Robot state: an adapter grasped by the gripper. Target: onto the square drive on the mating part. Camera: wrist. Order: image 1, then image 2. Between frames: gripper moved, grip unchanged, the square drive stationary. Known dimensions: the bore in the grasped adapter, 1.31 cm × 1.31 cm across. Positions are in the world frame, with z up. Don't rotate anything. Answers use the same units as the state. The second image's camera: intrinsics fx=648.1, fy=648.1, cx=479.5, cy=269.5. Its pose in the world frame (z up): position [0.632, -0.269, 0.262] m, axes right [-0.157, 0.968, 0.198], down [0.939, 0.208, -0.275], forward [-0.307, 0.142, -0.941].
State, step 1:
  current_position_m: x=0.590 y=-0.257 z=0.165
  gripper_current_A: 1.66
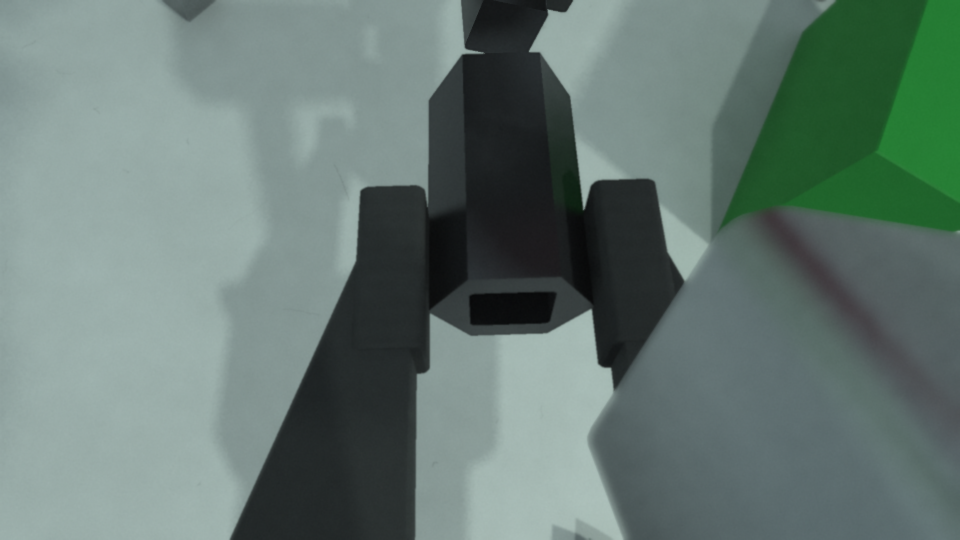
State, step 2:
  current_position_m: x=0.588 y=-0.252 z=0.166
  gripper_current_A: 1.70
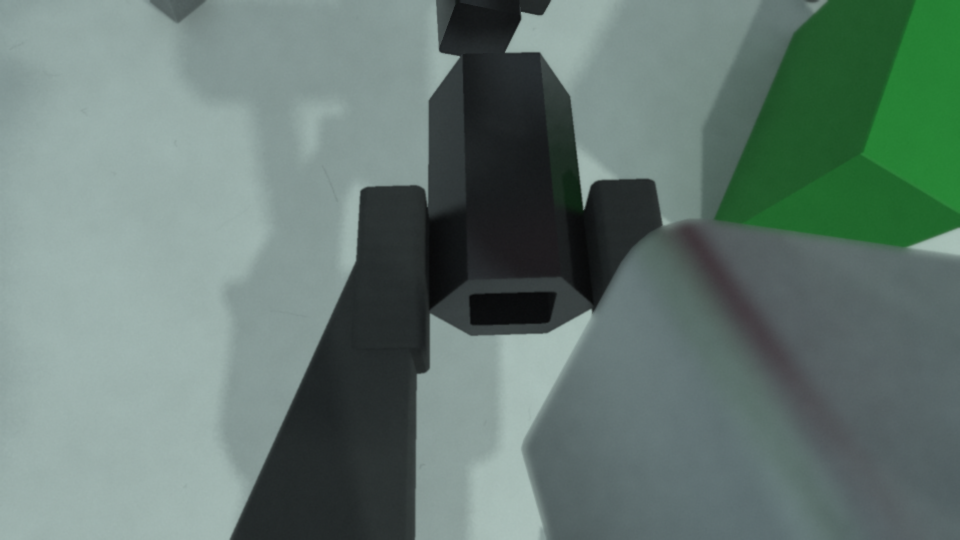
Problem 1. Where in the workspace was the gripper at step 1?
x=0.590 y=-0.257 z=0.165
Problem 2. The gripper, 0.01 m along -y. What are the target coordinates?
x=0.588 y=-0.262 z=0.166
